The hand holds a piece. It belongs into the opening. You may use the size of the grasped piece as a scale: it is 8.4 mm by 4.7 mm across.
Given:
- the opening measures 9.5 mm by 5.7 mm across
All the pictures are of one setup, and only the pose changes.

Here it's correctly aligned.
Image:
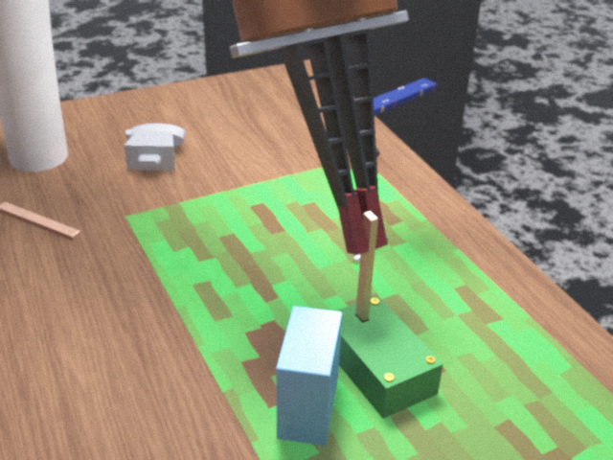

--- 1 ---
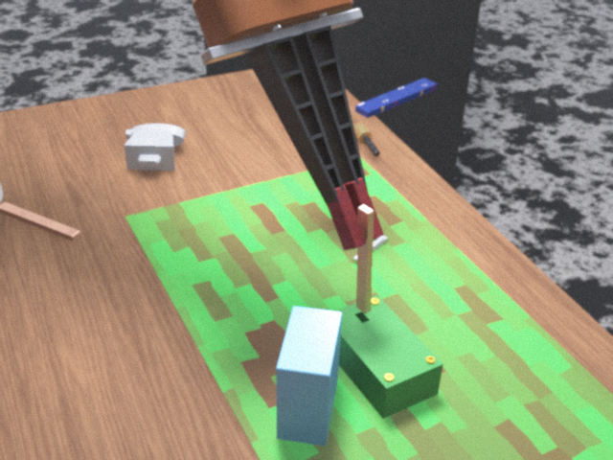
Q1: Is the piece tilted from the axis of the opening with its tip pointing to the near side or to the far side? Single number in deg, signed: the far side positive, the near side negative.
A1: 2
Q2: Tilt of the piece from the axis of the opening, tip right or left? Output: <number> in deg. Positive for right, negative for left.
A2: 3
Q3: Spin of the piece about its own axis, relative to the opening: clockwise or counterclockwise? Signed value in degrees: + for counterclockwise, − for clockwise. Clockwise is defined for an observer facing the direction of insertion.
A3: 11
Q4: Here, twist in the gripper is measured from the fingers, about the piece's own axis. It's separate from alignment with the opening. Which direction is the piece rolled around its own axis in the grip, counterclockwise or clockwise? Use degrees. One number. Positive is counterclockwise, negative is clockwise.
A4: 0
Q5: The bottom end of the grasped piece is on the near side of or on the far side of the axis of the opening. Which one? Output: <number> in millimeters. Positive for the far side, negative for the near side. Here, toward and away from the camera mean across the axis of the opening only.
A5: -2.3

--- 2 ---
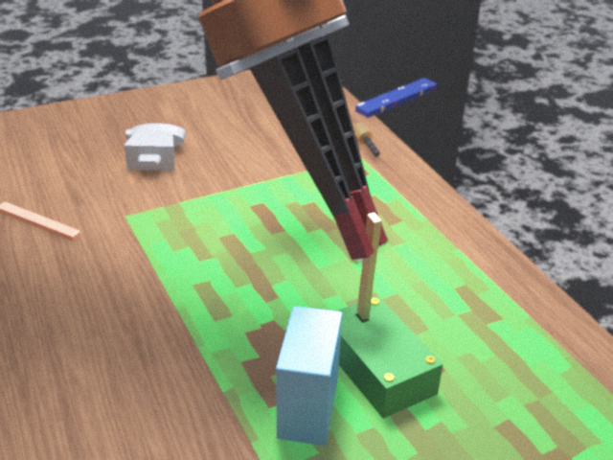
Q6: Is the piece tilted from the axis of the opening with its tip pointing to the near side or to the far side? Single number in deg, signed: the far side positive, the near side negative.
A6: 2
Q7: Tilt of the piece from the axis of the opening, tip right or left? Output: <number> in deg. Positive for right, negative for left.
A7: -1
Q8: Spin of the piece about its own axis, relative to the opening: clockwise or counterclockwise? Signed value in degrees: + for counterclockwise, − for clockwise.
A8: -4
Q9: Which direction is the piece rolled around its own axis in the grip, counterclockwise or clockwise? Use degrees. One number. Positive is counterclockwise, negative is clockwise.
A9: -30
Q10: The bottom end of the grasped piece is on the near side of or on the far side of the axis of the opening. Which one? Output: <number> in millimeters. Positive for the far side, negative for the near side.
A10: 0.3

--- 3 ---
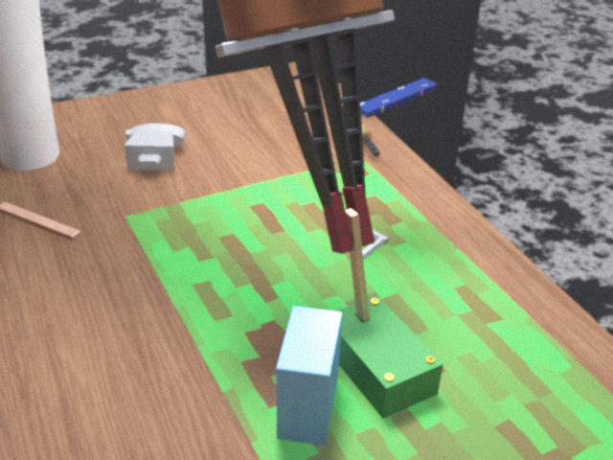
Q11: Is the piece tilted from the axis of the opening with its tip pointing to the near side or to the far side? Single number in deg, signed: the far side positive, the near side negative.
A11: -3
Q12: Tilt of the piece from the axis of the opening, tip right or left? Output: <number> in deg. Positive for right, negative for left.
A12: 9
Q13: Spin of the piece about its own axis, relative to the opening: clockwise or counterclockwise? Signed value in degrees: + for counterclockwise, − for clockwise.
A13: -1
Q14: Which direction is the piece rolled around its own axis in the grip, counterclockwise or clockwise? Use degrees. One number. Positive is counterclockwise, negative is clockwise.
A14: -1
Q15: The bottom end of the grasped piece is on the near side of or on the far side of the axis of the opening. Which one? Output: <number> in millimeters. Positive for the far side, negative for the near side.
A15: -1.3

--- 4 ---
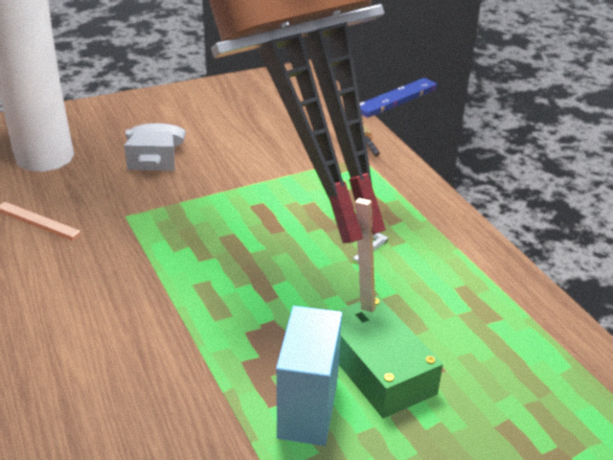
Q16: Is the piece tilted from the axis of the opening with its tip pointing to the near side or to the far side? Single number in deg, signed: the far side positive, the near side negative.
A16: -5
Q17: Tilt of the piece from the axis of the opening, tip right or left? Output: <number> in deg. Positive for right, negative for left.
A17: 6
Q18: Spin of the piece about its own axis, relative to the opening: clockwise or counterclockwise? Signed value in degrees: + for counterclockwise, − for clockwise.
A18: 29
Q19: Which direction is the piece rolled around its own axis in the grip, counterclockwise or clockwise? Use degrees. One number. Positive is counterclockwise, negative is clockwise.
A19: 29
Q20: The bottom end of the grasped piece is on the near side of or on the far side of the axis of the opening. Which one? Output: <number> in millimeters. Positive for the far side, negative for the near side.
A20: 2.5

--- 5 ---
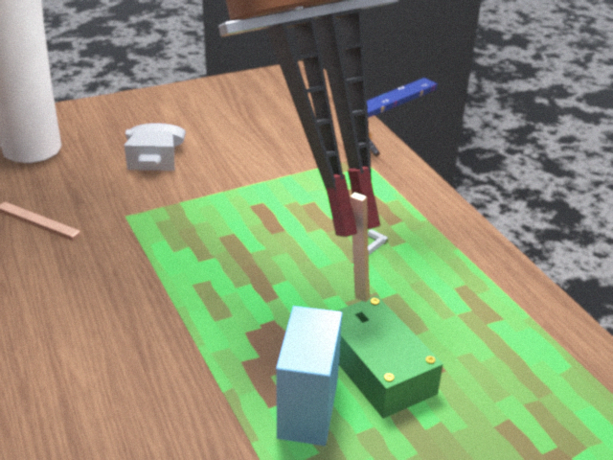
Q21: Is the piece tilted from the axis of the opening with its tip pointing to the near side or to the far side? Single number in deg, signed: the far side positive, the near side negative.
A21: 1
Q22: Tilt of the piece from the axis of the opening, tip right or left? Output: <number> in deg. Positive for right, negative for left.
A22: 5
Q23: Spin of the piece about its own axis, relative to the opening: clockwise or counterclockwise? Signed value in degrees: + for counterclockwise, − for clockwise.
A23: 24
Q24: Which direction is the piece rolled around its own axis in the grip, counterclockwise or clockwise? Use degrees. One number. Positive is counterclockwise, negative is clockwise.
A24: 24
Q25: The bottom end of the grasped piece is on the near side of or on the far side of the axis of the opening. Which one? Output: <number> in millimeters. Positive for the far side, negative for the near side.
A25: 4.6

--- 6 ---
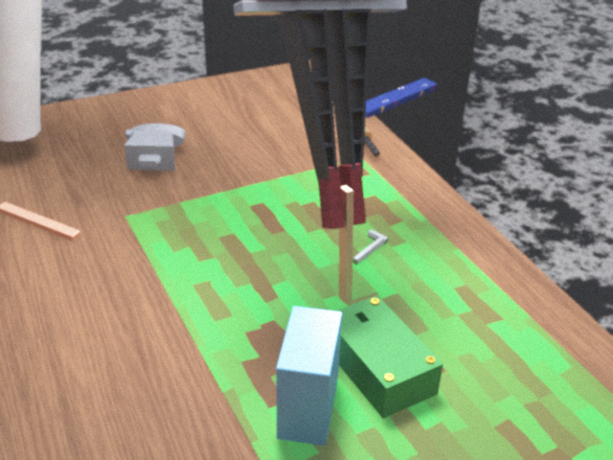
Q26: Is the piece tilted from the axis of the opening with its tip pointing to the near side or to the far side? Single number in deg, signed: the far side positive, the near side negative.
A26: -8
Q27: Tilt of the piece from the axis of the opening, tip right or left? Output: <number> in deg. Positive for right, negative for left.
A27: 3
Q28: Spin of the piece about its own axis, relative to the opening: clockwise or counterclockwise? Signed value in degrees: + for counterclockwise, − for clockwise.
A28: 0
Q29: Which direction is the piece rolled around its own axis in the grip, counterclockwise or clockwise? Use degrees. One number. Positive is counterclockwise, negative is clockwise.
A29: -1
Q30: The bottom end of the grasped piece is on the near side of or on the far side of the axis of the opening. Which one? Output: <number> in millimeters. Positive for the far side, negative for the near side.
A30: 1.7

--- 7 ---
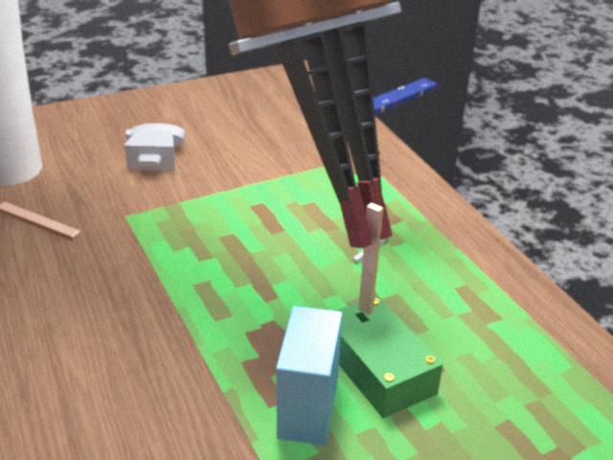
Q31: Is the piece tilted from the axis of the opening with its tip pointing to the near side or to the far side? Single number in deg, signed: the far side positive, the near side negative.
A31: -2
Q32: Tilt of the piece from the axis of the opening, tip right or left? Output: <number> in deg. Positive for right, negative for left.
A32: 0
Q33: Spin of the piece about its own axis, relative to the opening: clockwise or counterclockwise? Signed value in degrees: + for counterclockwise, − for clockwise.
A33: 23
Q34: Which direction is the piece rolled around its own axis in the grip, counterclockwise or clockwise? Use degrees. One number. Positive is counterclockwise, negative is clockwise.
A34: 18
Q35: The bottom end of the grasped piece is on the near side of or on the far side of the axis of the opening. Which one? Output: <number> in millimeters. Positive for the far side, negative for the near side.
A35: 1.2
